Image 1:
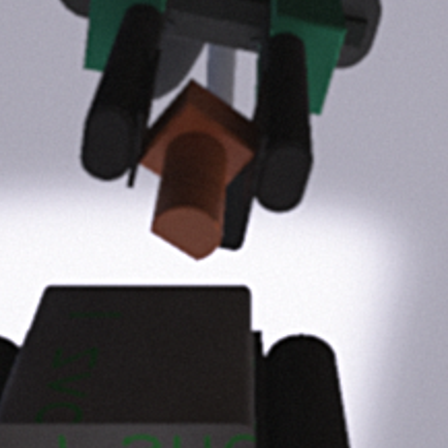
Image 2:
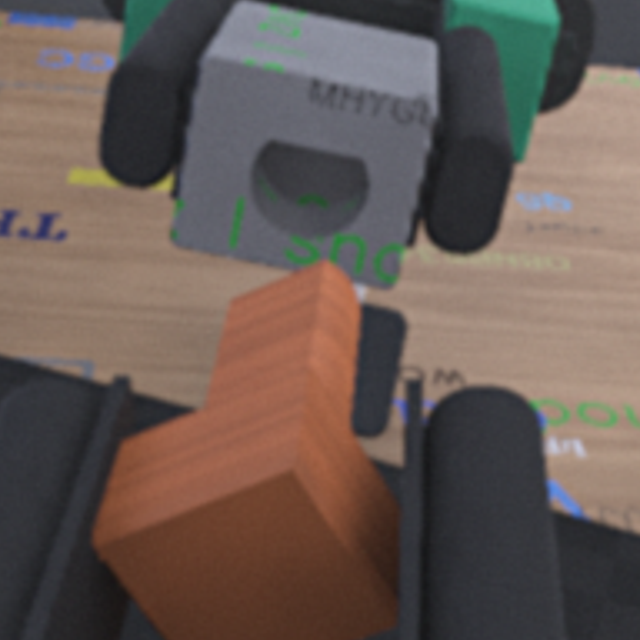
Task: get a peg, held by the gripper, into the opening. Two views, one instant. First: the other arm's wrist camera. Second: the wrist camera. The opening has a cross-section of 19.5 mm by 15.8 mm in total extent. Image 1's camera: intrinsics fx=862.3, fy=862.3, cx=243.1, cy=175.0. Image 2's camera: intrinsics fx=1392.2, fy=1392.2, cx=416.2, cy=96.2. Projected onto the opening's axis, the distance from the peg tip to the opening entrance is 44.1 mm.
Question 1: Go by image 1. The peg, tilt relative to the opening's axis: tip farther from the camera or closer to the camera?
Farther
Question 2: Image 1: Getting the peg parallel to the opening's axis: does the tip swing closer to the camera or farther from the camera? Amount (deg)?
Closer, 8 deg
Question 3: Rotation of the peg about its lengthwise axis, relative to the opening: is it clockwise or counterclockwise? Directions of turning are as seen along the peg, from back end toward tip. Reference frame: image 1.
Counterclockwise
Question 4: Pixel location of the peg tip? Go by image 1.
(185, 236)
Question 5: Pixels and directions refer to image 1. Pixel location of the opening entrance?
(159, 353)
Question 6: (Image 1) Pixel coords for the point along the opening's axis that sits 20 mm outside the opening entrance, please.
(167, 294)
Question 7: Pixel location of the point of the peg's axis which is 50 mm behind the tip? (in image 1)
(200, 129)
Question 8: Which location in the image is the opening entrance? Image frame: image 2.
(309, 183)
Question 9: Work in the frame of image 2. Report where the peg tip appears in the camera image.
(295, 305)
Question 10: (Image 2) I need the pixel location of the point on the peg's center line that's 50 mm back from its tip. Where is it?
(248, 584)
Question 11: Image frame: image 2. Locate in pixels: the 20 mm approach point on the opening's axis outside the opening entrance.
(297, 231)
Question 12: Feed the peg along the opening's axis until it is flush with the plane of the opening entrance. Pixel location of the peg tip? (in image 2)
(322, 187)
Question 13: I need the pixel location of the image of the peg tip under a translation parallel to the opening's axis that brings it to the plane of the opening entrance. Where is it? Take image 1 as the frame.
(170, 352)
